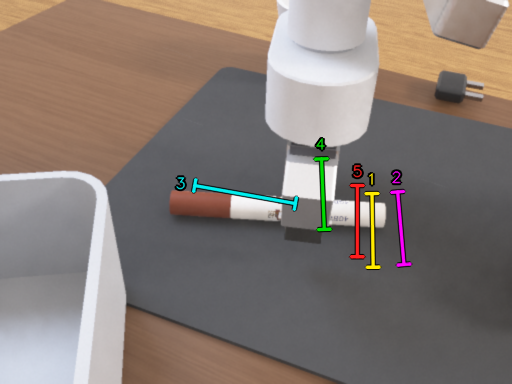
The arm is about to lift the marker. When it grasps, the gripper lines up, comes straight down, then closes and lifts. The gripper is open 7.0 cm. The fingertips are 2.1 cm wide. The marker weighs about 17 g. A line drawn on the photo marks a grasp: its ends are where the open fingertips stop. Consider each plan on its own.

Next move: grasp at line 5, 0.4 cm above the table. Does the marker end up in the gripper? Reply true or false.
true

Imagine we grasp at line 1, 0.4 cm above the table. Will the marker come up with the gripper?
Yes.
